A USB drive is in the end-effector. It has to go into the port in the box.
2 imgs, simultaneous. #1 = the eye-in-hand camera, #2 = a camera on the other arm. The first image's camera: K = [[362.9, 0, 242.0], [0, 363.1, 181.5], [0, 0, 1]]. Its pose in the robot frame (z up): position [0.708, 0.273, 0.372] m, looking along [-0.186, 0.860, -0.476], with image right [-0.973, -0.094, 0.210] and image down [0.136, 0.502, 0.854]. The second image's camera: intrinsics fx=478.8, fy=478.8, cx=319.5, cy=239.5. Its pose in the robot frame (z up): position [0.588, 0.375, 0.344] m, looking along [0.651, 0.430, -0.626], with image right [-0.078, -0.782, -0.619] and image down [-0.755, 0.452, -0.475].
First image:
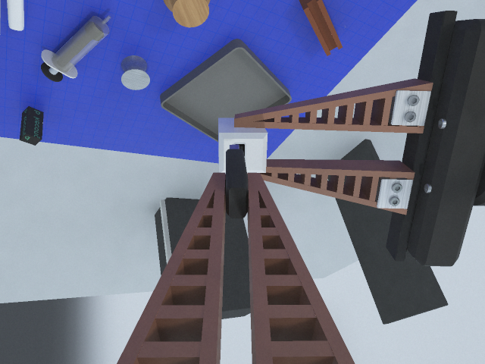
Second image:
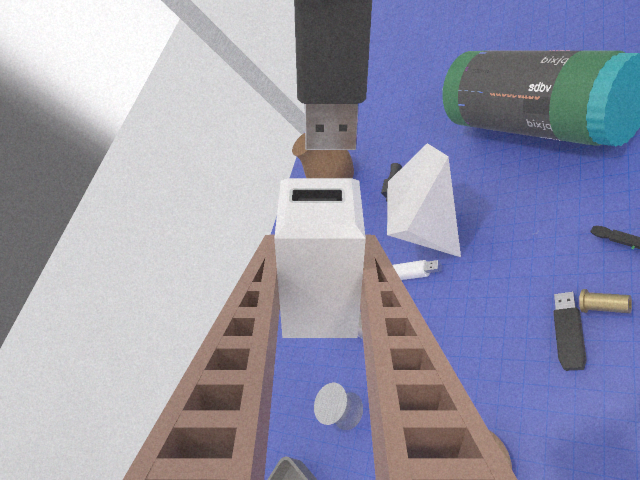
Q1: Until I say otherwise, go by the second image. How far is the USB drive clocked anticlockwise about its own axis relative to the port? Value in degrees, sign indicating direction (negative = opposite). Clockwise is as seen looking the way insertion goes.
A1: 1
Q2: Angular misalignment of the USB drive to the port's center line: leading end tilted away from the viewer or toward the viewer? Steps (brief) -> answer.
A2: If it were straight, the USB drive would be seen about 60° from end-on
It's seen about 62° from end-on
Its tail end leans 62 - 60 = 2° away from the viewer, so its leading end points toward the viewer
Answer: Toward
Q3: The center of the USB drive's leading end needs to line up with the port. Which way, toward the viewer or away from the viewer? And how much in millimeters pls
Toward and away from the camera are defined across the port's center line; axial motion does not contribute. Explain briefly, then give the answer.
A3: The second image: leading end at [330, 146], port at [317, 195]
The first image: leading end at [234, 157], port at [239, 156]
Let g be the gap along the axis, d the offset away from the second image's camera, and s the offset to the right in the second image
s ≈ 3.3 mm
In the second image it looks 11.8 mm out along the axis: 0.82 g + 0.58 d - 0.01 s = 11.8
In the first image it looks -2.5 mm across the axis (right is positive): -0.97 d + 0.24 s = -2.5
Solving: g = 12.0 mm, d = 3.4 mm
Answer: 3.4 mm toward
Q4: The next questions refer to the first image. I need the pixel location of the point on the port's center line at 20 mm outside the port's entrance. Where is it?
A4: [242, 169]
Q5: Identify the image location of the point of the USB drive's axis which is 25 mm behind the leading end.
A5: [235, 176]
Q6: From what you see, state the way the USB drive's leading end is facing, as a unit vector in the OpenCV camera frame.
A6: [-0.04, -0.36, 0.93]
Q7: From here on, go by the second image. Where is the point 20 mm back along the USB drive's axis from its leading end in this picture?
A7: [332, 61]
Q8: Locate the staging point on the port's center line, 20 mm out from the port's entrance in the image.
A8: [316, 121]
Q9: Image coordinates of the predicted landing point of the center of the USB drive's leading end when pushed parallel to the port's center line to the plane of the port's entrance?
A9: [330, 187]
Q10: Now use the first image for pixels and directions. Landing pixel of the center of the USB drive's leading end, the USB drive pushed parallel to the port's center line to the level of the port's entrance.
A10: [232, 149]
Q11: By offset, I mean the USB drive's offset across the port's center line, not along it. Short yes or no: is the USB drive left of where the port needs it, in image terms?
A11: Yes
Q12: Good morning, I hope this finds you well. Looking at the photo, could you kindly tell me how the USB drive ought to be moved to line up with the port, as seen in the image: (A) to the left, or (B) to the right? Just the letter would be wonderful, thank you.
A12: B
